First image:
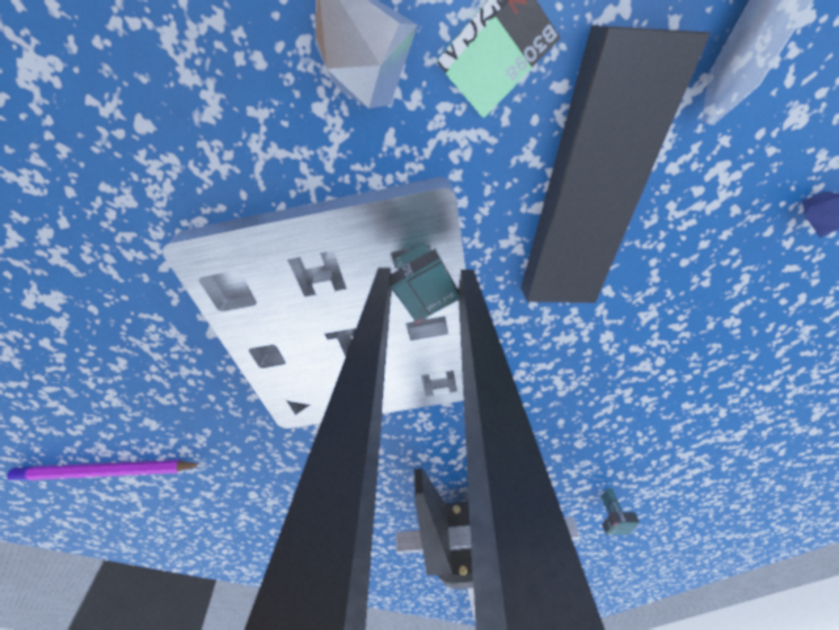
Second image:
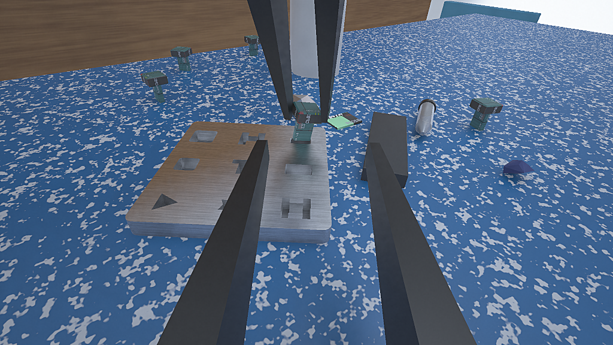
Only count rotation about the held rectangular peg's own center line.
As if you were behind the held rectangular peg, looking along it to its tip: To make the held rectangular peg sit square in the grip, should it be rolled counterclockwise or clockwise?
clockwise

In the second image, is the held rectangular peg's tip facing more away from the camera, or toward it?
away

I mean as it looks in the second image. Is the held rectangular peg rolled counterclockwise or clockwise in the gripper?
counterclockwise

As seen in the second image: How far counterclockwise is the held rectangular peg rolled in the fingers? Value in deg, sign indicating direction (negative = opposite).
29
